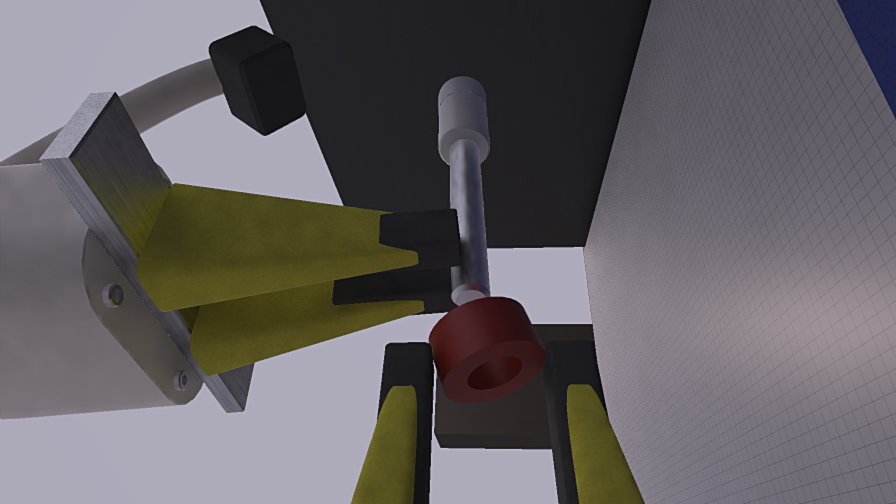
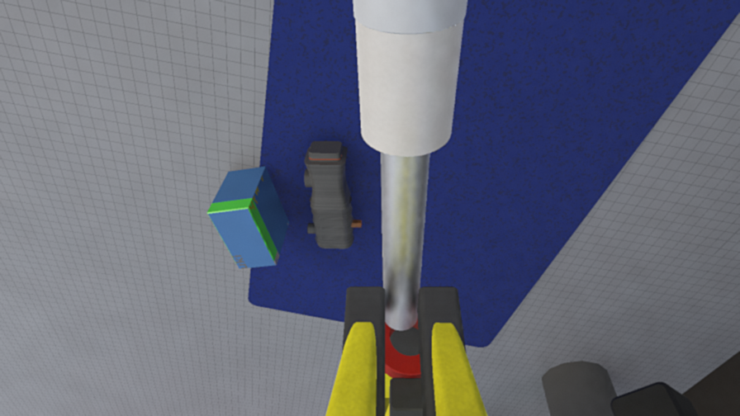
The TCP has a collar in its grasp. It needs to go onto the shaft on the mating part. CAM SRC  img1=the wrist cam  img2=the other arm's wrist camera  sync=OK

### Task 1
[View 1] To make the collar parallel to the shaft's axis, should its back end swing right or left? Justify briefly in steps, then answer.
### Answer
Leading end at (477, 329)
10 mm back along its center line: (492, 367)
If it were straight, that would be at (479, 369)
The difference has a component of 13.5 px right
At about 4.87 px/mm, that's 13.5 / 4.87 = 2.8 mm
Its back end leans asin(2.8 / 10) = 16° that way, so its leading end points left
Answer: Left
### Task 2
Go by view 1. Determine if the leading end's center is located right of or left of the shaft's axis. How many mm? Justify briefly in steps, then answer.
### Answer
Leading end at (477, 329), shaft at (471, 299)
Gap along the axis ≈ 10.5 mm
Pushed straight on, it lands at (475, 291)
Its miss has a component of 4.6 px right
Scale that way ≈ 4.28 px/mm
Offset = 4.6 / 4.28 = 1.1 mm
Answer: Right, 1.1 mm
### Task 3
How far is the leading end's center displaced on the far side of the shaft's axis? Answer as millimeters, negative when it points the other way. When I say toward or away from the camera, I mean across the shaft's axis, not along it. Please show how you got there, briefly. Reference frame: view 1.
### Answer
View 1: leading end at (477, 329), shaft at (471, 299)
View 2: leading end at (409, 335), shaft at (400, 317)
Let g be the gap along the axis, d the offset away from view 1's camera, and s the offset to the right in view 1
s ≈ 1.1 mm
In view 1 it looks 6.5 mm out along the axis: 0.78 g + 0.62 d = 6.5
In view 2 it looks 2.9 mm across the axis (right is positive): -1.0 d - 0.03 s = 2.9
Solving: g = 10.7 mm, d = -2.9 mm
Answer: -2.9
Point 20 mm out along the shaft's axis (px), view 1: (474, 374)
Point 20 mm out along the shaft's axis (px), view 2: (399, 354)
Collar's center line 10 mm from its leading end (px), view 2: (407, 343)
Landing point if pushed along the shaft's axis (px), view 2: (410, 314)
